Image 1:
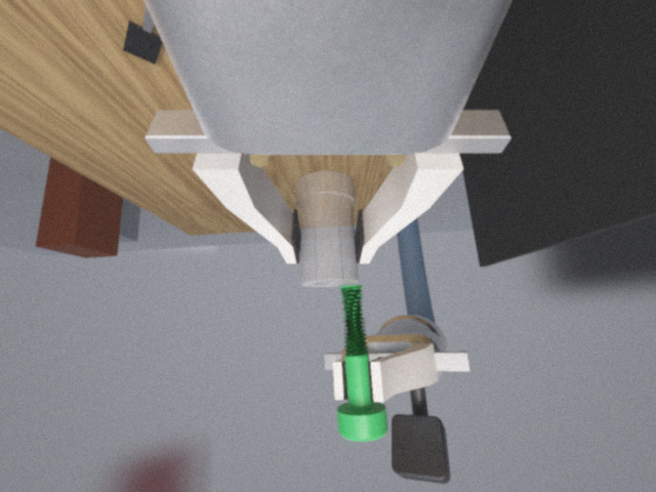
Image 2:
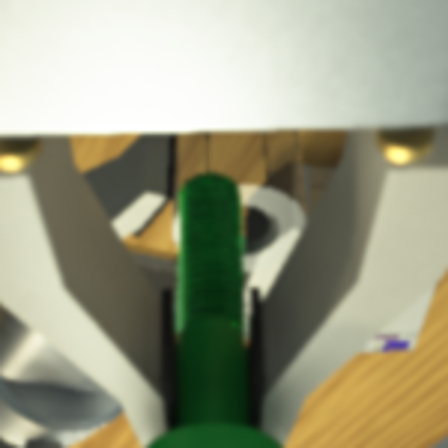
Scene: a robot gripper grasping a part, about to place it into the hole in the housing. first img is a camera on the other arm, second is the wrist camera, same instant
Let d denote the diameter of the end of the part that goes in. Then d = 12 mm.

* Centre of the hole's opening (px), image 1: [330, 283]
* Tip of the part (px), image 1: [351, 286]
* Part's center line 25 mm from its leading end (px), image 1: [355, 337]
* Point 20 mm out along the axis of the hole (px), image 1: [332, 326]
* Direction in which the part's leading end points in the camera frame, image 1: [-0.07, -0.97, 0.23]
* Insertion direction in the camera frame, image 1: [-0.05, -0.96, 0.26]
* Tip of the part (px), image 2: [210, 192]
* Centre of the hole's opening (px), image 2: [240, 231]
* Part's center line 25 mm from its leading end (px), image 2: [211, 298]
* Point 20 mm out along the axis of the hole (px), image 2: [243, 313]
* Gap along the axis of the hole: 0.8 mm
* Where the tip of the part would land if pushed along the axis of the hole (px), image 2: [210, 189]
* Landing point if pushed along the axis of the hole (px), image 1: [350, 284]

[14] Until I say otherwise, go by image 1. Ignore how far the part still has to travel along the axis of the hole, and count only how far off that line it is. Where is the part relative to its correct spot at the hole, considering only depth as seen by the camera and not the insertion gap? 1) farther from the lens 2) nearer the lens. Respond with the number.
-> 1

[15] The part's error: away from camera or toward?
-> Away from the camera.

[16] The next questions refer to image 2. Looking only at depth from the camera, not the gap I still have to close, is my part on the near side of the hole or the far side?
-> It's on the near side.

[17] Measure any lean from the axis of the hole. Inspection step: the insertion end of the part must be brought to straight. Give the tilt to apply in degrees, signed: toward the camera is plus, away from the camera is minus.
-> 2°
